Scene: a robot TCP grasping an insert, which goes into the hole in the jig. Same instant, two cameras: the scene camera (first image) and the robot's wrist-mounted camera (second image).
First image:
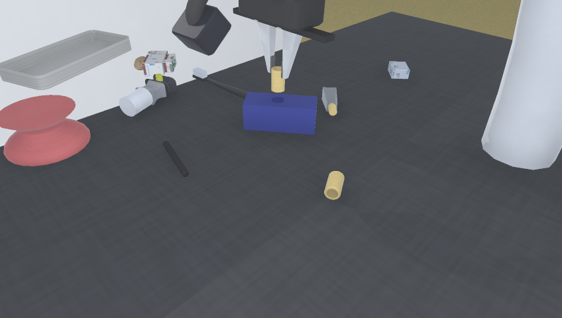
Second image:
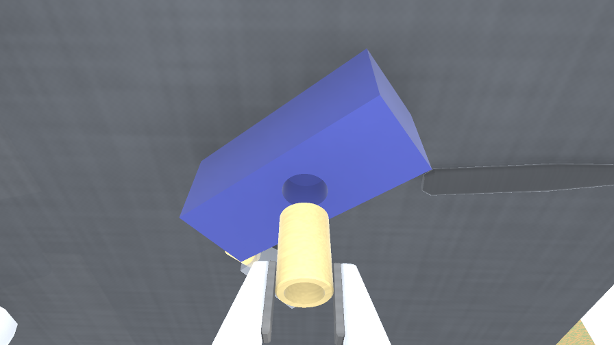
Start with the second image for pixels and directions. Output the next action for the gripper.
It's lined up and straight, so push it straight in.
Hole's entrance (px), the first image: (277, 99)
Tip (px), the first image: (278, 89)
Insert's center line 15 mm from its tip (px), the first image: (278, 77)
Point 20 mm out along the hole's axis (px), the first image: (278, 84)
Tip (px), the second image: (304, 219)
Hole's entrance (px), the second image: (304, 191)
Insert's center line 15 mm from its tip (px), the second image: (304, 260)
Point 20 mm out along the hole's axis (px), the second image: (303, 237)
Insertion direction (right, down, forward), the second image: [0.03, -0.64, 0.77]
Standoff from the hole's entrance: 13 mm
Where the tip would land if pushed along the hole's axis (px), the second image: (305, 191)
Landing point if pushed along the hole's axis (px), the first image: (277, 99)
